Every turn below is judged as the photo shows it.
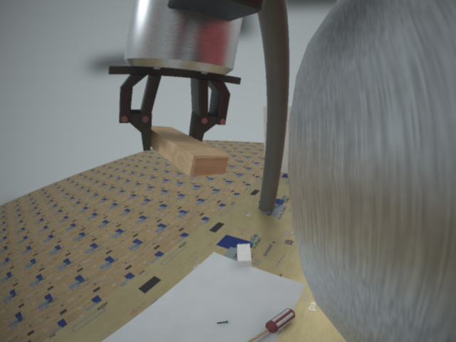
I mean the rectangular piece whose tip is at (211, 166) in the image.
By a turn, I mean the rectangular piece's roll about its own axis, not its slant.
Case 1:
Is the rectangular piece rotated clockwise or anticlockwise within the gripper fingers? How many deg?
7° clockwise
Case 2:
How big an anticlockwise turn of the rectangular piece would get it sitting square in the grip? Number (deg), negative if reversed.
+7
